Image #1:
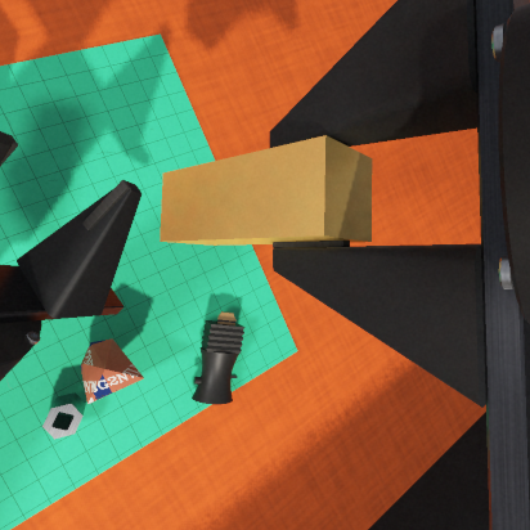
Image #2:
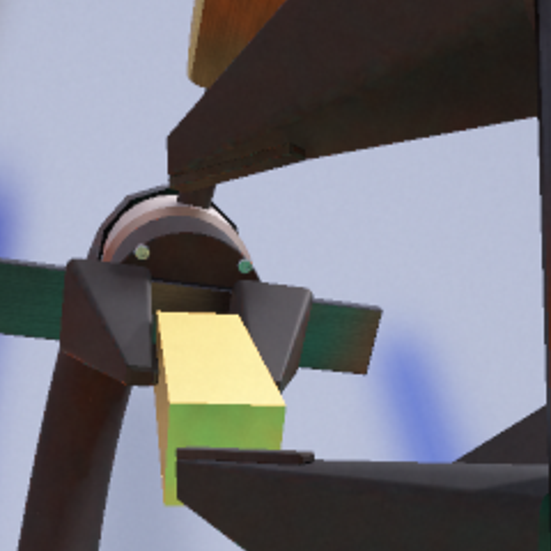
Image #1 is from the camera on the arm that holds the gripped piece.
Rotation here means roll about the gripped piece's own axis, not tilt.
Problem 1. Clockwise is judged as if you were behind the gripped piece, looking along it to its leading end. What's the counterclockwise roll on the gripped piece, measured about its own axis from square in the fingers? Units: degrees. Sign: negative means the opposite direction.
-5

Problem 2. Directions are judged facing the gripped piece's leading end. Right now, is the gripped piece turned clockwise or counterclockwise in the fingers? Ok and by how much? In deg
counterclockwise, 5°

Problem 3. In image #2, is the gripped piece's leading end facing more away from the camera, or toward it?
toward

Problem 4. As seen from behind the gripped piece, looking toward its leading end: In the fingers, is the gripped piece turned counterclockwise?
no
